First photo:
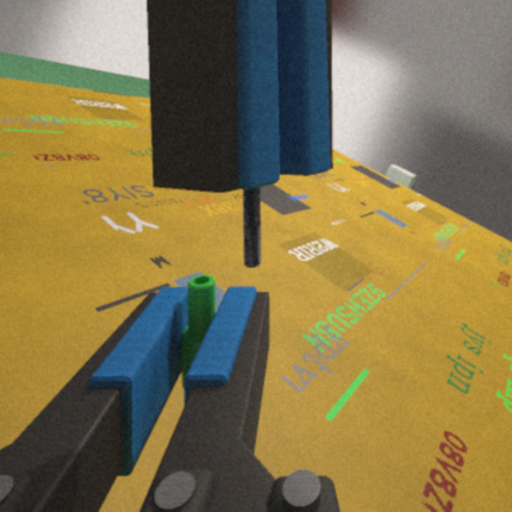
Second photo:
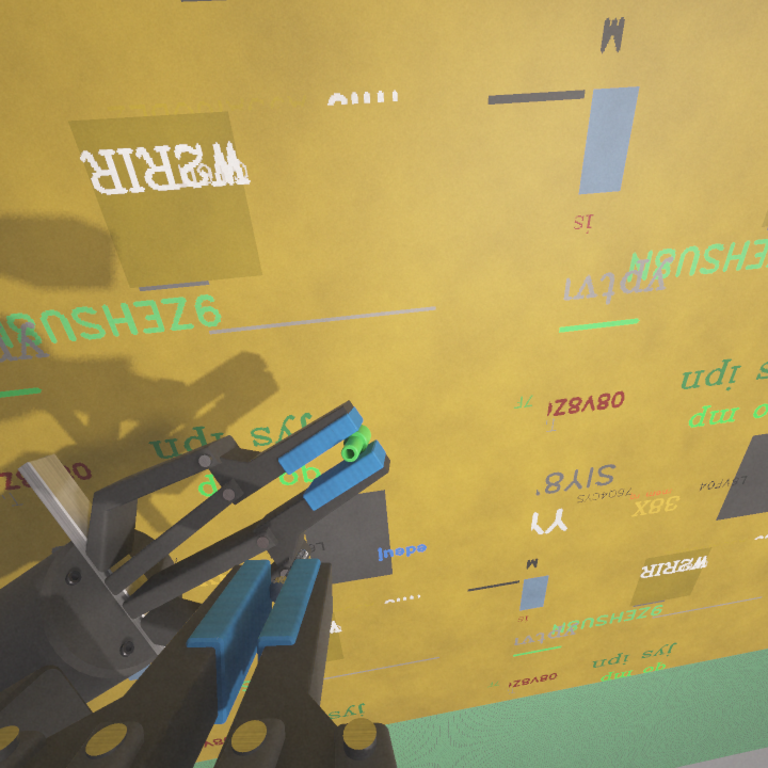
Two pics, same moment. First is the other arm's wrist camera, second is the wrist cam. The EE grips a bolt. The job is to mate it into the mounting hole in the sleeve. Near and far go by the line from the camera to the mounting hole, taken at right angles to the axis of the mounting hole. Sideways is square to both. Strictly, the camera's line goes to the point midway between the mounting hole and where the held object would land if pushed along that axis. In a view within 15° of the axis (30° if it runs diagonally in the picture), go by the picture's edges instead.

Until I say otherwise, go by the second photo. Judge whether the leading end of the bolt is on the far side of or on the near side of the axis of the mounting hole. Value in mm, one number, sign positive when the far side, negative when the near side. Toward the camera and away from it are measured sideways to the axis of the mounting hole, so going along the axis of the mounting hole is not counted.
30.0

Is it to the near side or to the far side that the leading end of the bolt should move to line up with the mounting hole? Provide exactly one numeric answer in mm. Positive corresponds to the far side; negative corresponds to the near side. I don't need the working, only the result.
-30.0

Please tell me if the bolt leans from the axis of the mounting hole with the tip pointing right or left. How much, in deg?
Right, 2 deg

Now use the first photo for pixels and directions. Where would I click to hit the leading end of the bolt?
[252, 263]

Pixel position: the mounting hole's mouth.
[201, 280]

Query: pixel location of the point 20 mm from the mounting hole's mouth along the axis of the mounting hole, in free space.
[200, 194]

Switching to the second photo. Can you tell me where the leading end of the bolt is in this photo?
[303, 553]

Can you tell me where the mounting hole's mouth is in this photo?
[349, 453]

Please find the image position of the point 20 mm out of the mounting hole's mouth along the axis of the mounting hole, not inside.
[336, 475]

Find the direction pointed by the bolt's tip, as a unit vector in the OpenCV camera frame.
[0.15, -0.18, 0.97]

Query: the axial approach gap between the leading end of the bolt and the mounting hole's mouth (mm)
16.4 mm

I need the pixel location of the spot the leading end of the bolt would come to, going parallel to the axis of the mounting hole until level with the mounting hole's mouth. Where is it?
[317, 526]

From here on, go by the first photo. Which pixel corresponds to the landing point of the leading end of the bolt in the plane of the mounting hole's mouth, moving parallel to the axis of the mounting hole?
[252, 357]
